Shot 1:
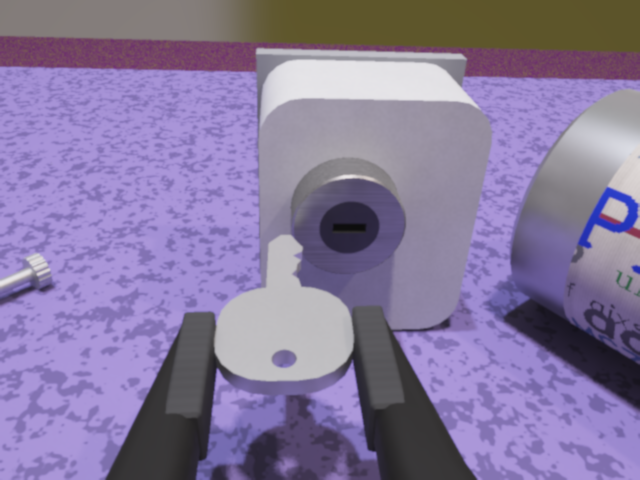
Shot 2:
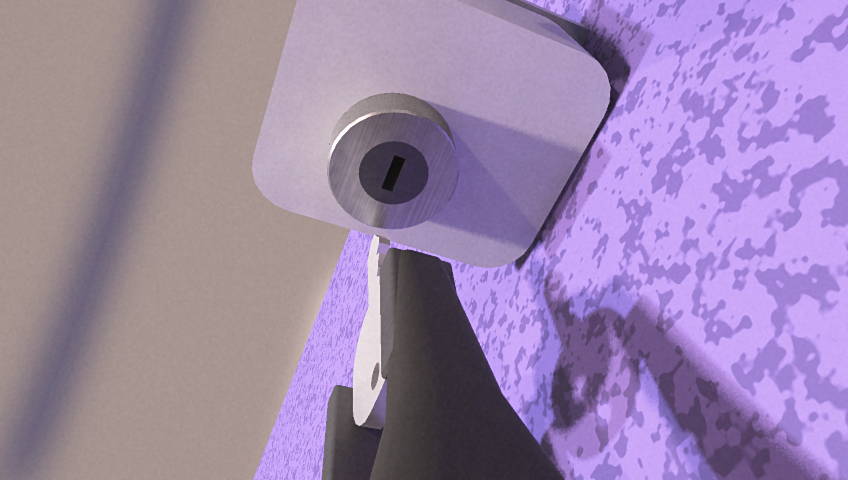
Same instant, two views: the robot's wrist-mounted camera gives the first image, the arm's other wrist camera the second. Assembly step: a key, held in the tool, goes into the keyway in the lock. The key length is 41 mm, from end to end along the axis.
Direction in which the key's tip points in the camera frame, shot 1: [-0.04, -0.55, 0.83]
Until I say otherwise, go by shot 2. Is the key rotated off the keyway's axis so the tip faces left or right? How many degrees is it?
Left, 1 degree
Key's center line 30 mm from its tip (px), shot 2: (383, 347)
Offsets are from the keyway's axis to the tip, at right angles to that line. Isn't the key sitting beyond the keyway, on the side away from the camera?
Yes
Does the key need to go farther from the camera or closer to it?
Closer to the camera, by 13.3 mm.
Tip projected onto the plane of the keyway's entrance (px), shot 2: (377, 235)
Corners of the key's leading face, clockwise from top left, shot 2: (374, 234), (385, 236), (381, 245), (371, 242)
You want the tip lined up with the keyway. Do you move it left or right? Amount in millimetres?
Right, 3.5 mm
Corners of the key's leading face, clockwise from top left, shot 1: (280, 235), (290, 234), (291, 243), (281, 243)
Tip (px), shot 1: (285, 239)
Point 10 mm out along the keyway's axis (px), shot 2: (395, 199)
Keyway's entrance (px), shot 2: (393, 173)
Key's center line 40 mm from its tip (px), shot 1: (284, 382)
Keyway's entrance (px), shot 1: (349, 228)
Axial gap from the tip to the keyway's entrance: 1.7 mm
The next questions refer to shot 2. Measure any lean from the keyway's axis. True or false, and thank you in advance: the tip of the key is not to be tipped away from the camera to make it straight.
False
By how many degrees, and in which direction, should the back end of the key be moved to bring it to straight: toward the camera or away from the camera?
2°, toward the camera
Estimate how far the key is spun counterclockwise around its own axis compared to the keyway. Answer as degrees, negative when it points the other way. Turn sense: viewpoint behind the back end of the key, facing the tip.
2
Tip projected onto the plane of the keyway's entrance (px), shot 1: (285, 235)
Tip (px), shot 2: (378, 239)
